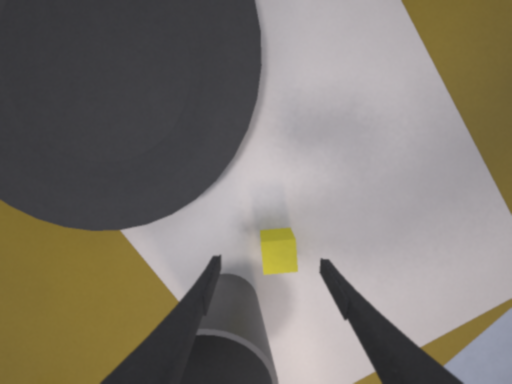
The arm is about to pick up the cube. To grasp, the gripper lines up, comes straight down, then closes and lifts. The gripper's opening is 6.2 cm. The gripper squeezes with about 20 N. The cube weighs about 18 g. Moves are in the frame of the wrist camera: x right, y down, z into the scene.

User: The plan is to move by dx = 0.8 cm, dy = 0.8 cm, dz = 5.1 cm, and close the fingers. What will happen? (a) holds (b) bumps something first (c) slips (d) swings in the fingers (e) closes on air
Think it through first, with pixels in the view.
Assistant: Open fingertips: (240, 251) and (311, 253)
Their height above the table: 0.5 cm
Way in: clear.
The fingers overlap it by 2.2 cm from their tips.
Width at the pads: 2.7 cm
Once gripped, the pads press on it about 5° from head-on.
Weight: about 18 g
Center of mass: (277, 249), 0.6 cm horizontally from the middle of where it's gripped
The pads can hold that.
Answer: a

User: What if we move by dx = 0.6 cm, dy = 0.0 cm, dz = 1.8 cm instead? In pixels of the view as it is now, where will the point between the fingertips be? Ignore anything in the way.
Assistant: (276, 254)

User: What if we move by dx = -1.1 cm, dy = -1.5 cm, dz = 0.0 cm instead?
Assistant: (252, 239)

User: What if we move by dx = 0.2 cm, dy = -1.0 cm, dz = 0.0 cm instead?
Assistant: (273, 247)

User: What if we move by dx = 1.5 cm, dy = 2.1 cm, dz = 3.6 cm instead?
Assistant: (286, 274)

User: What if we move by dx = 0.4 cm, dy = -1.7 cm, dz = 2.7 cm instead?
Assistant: (273, 229)

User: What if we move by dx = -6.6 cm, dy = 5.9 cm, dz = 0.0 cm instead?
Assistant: (165, 357)

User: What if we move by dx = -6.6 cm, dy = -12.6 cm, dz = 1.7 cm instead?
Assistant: (176, 78)

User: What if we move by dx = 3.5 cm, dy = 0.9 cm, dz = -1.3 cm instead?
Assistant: (332, 286)
